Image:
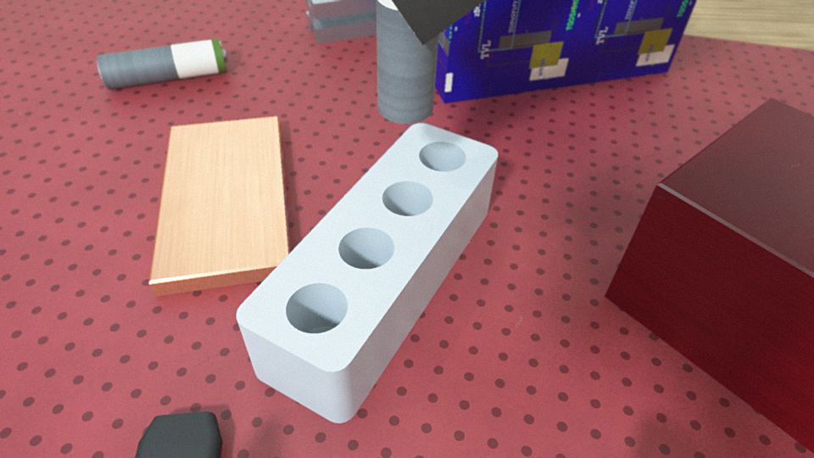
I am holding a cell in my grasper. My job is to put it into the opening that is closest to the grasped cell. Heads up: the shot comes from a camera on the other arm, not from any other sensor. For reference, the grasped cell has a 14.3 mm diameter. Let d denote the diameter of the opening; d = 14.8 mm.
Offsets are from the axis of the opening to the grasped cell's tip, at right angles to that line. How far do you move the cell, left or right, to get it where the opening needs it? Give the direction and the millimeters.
1.4 mm right

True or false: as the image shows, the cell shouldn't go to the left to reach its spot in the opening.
True

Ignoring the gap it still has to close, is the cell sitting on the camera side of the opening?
No

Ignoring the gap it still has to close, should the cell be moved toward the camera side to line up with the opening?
Yes

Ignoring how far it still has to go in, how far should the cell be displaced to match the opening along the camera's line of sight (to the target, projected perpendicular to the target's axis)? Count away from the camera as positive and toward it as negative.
-4.5 mm

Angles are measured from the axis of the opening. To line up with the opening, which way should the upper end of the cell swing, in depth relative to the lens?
Away from the lens

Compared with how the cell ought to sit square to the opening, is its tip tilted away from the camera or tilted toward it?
Away from the camera

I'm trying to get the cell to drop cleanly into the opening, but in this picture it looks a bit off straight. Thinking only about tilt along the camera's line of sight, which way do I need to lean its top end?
Away from the camera
